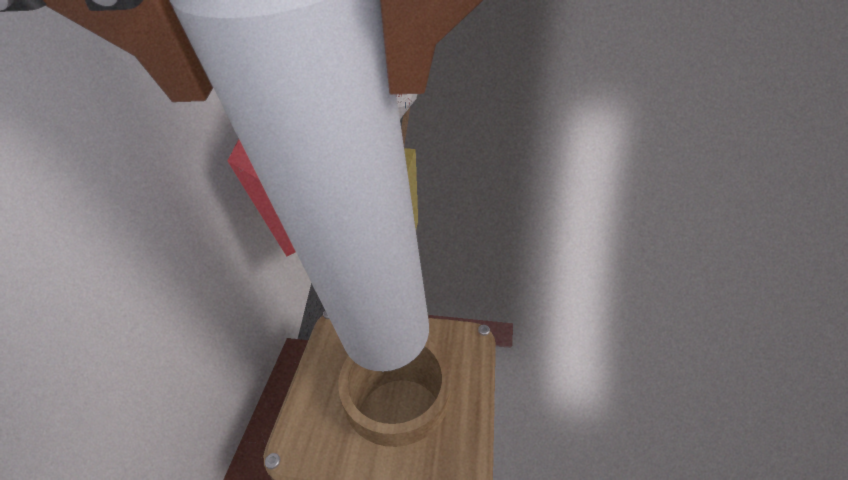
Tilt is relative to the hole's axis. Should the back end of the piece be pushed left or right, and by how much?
Right, 5°

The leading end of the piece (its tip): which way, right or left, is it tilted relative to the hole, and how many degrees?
Right, 5°

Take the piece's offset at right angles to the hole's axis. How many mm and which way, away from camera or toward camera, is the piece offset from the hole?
7 mm away from the camera.

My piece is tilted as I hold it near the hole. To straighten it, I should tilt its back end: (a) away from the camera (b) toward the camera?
a

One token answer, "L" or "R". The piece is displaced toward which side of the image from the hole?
L

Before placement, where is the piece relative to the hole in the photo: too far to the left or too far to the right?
It's too far to the left.

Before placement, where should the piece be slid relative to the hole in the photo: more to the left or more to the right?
It should be slid more to the right.
